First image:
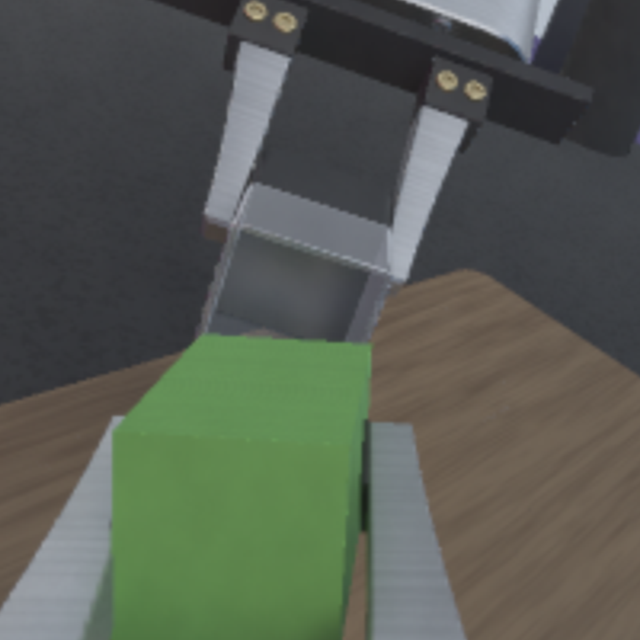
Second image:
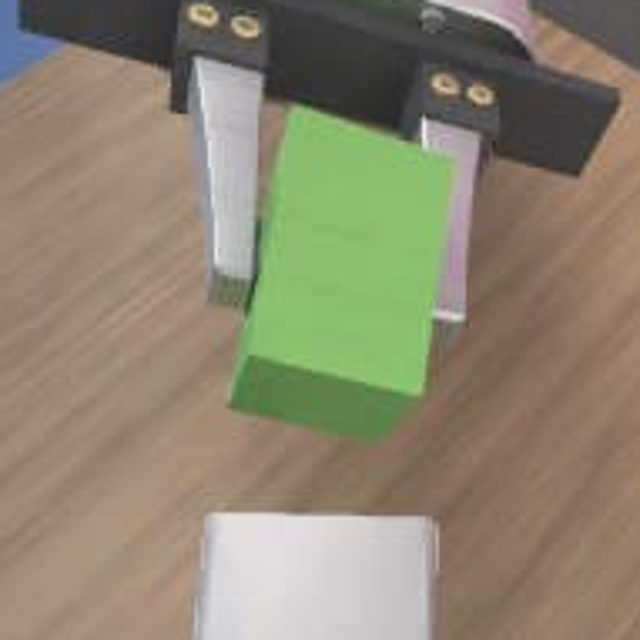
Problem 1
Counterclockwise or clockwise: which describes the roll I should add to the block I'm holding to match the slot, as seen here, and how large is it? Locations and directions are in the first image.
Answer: Clockwise, 17°.
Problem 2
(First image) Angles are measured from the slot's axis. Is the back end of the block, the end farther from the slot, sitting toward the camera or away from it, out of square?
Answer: Toward the camera
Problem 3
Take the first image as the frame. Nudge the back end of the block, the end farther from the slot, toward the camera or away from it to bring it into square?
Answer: Away from it
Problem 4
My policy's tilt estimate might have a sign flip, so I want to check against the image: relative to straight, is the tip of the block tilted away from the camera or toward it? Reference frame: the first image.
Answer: The tip is tilted away from the camera.
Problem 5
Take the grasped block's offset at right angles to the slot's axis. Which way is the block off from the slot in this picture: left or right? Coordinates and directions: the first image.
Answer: right
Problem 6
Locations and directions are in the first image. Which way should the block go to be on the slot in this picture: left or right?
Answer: left
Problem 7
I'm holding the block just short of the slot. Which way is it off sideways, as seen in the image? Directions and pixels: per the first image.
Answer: Right.
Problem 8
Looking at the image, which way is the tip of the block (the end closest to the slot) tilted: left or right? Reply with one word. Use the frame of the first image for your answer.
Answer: right
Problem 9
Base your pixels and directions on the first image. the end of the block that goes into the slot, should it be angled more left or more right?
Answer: left
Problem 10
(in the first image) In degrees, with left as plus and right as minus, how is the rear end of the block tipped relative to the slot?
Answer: +5°
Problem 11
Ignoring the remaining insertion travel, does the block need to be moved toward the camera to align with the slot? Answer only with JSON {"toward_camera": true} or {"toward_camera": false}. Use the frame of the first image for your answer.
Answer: {"toward_camera": true}
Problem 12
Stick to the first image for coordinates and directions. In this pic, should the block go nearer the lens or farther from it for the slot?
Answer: Nearer
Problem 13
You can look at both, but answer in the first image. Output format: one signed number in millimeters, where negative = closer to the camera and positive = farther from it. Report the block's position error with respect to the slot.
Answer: 4.1
